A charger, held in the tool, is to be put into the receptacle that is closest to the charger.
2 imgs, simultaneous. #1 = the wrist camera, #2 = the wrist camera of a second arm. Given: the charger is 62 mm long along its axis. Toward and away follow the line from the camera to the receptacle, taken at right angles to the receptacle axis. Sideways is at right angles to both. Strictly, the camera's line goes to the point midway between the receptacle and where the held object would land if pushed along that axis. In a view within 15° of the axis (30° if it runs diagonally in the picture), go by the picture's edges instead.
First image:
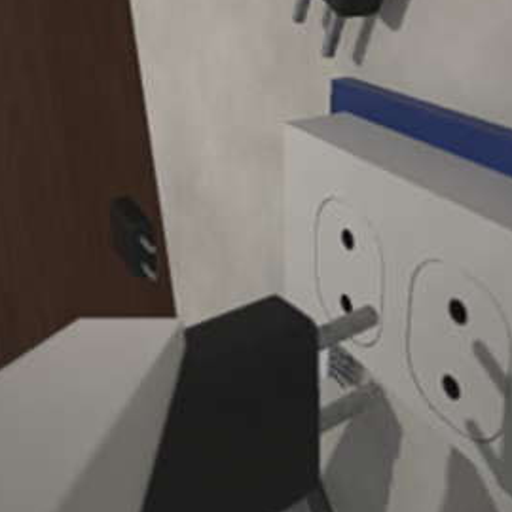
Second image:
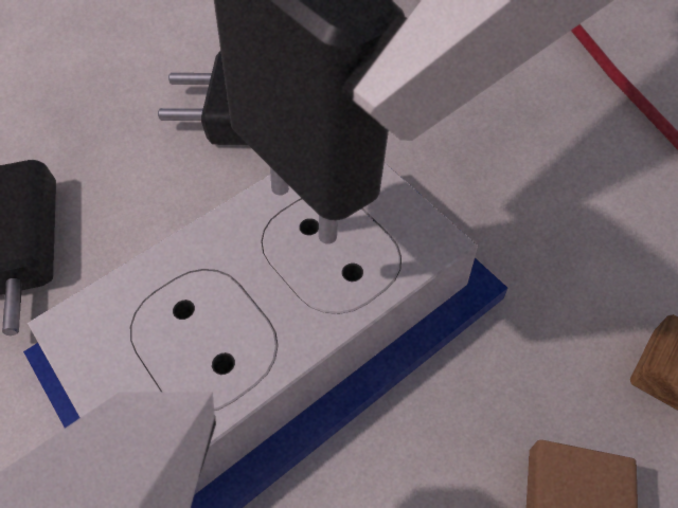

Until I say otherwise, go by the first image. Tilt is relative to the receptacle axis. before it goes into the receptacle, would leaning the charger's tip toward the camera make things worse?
no
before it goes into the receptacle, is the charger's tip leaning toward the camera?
no
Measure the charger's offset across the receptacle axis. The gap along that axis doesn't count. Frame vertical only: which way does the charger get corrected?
Toward the bottom
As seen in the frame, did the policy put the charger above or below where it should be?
Above
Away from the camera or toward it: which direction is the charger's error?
Away from the camera.
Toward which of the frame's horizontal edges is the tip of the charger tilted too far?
Toward the top edge
